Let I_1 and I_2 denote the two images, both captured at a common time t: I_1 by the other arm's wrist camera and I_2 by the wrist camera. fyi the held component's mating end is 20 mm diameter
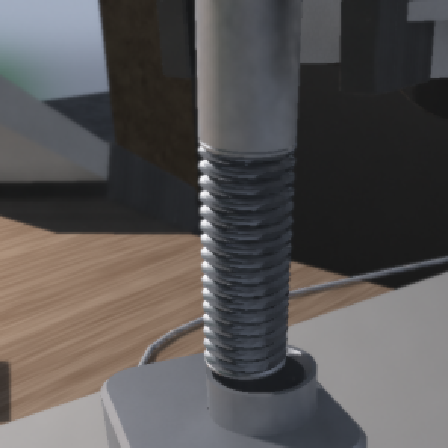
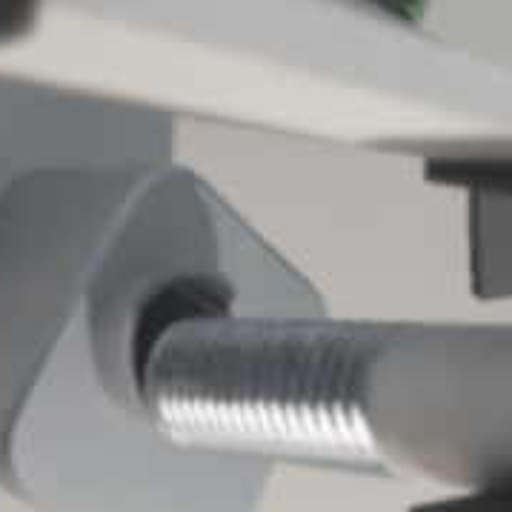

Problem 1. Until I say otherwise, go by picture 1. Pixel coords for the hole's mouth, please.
[261, 367]

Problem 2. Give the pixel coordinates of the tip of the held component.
[245, 358]

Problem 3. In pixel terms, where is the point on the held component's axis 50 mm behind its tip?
[247, 149]

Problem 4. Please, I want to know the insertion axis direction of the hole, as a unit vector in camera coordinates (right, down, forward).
[0.00, 0.88, 0.47]

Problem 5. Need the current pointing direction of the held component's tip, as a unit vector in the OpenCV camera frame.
[-0.05, 0.85, 0.52]

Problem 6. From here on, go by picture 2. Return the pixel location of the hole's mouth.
[191, 350]

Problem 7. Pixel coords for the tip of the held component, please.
[194, 381]

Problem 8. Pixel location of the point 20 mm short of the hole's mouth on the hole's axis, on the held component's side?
[262, 365]

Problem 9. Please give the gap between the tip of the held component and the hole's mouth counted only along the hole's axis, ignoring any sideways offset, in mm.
0.9 mm

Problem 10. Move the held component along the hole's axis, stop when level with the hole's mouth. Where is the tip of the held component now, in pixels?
[191, 381]

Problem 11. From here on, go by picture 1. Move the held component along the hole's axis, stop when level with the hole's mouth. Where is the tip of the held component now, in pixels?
[245, 362]

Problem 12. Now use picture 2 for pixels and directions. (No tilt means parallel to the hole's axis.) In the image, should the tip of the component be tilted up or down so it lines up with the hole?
up

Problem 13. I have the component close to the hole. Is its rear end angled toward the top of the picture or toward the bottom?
Top
